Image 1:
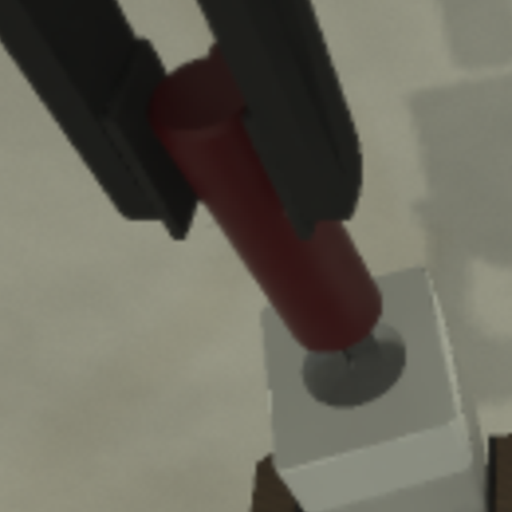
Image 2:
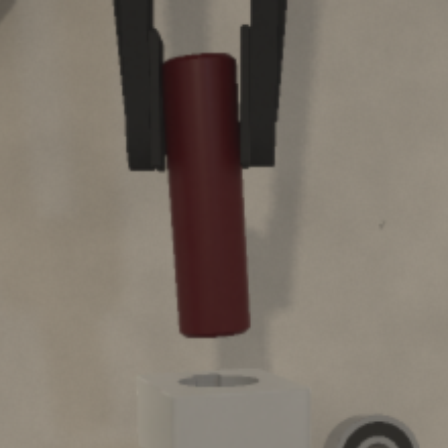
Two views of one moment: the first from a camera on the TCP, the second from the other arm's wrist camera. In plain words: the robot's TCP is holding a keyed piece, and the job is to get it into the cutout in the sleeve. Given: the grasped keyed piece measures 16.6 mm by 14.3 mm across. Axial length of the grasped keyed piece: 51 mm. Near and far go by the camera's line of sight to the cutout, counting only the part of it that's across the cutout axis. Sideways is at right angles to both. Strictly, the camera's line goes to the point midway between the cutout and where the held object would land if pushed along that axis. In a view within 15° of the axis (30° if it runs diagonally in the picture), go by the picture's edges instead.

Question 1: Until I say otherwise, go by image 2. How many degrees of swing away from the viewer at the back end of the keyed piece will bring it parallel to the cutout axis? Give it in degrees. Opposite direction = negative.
1
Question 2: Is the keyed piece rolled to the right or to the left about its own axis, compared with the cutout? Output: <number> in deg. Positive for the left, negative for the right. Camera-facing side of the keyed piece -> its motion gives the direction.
18
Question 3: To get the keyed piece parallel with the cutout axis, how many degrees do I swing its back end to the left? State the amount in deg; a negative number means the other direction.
-3
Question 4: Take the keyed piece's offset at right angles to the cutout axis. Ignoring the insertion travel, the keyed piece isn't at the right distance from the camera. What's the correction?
Bring it closer to the camera.
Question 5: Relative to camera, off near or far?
Far
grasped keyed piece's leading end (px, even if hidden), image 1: [338, 315]
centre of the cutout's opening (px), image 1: [354, 362]
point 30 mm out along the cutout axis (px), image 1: [300, 251]
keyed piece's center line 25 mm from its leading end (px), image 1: [280, 220]
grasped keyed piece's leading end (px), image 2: [215, 333]
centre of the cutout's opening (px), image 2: [218, 381]
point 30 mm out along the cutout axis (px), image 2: [217, 225]
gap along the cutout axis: 9.1 mm
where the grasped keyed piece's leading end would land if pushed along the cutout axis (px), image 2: [215, 379]
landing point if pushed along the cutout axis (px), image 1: [353, 346]
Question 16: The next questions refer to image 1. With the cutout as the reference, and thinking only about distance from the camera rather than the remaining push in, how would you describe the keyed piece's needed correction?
Closer to the camera
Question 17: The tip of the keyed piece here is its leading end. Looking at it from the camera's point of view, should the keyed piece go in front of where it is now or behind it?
front
